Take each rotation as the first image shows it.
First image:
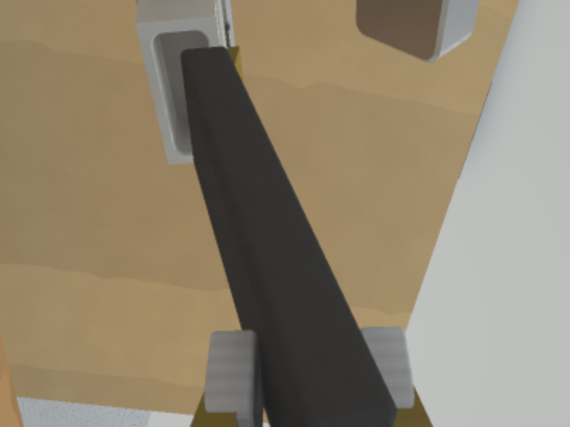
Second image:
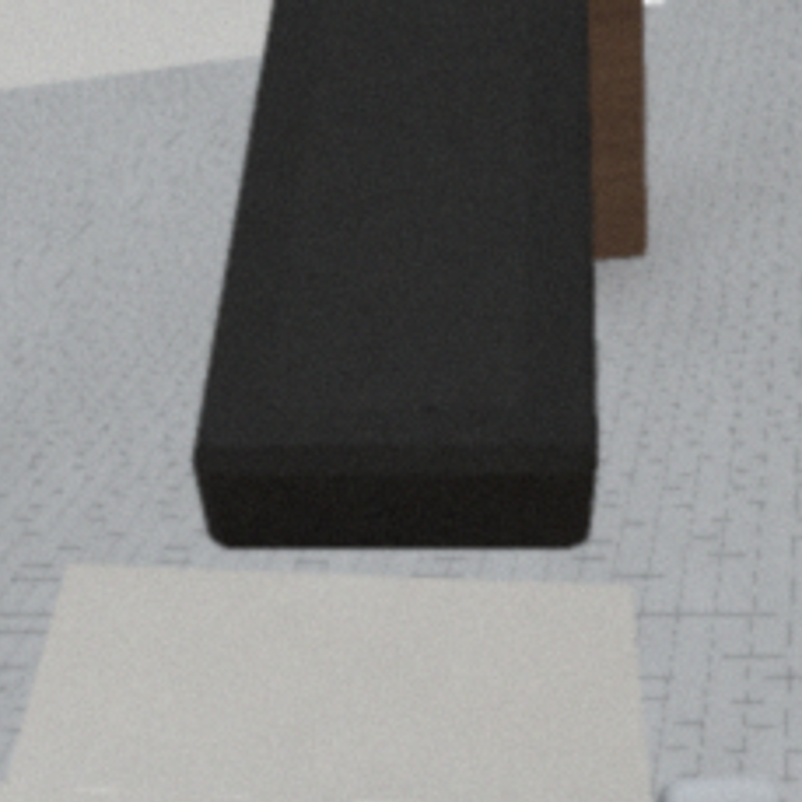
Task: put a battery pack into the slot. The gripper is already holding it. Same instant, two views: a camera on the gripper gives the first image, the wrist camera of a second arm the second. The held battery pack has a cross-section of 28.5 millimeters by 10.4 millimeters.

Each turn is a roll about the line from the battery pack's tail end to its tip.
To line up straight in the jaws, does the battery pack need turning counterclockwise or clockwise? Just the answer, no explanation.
counterclockwise
